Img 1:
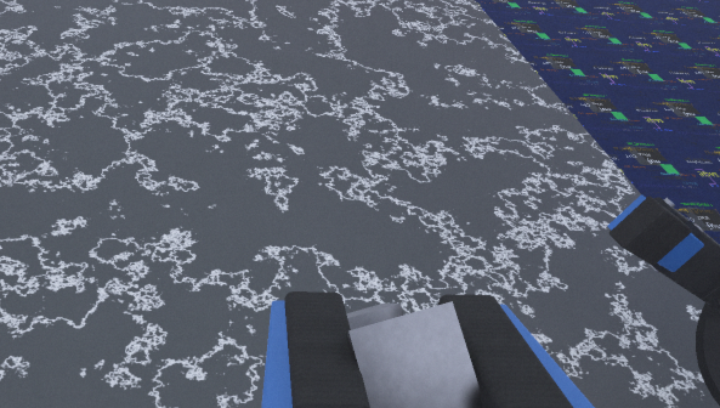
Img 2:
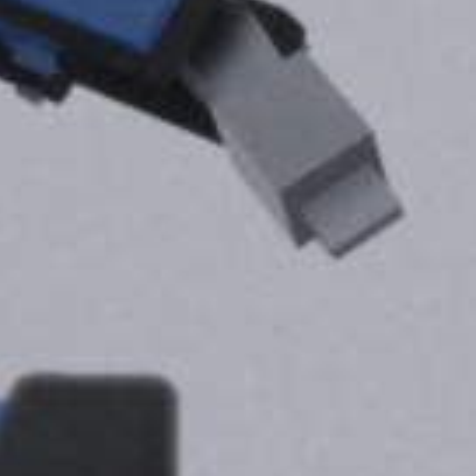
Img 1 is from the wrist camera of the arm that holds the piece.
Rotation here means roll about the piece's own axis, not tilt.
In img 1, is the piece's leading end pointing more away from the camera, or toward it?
away
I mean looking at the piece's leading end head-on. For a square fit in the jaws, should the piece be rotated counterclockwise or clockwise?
counterclockwise
